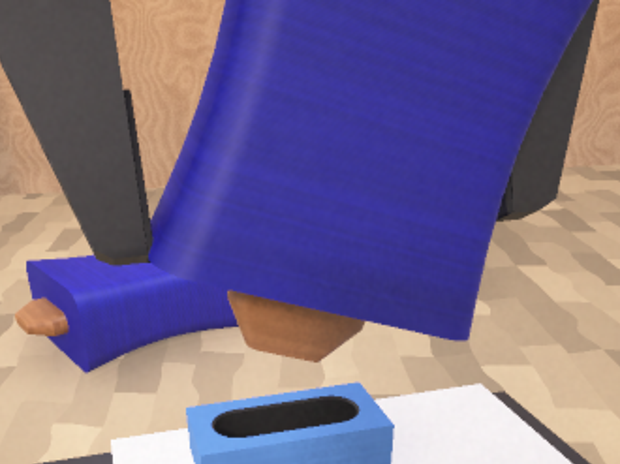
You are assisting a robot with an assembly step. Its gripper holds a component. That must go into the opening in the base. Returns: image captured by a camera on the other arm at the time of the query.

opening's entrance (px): (286, 415)
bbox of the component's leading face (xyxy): [245, 341, 319, 362]
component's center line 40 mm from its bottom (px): (365, 96)
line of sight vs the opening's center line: 60°
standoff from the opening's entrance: 11 mm
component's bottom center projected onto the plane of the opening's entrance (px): (284, 408)

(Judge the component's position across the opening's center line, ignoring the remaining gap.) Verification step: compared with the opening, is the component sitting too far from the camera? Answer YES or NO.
YES

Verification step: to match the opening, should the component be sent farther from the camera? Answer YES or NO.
NO

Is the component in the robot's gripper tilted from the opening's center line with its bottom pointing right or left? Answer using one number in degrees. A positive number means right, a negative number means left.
-18

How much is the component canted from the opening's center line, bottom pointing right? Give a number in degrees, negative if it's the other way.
-18

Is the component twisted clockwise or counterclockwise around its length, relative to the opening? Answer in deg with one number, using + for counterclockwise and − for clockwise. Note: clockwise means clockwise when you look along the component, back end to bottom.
-3

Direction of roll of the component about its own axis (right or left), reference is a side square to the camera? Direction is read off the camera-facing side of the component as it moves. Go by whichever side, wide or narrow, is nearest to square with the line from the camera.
right

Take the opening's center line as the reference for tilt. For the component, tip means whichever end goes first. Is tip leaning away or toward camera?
toward

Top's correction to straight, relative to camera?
6° toward the camera.
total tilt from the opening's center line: 19°
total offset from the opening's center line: 3 mm
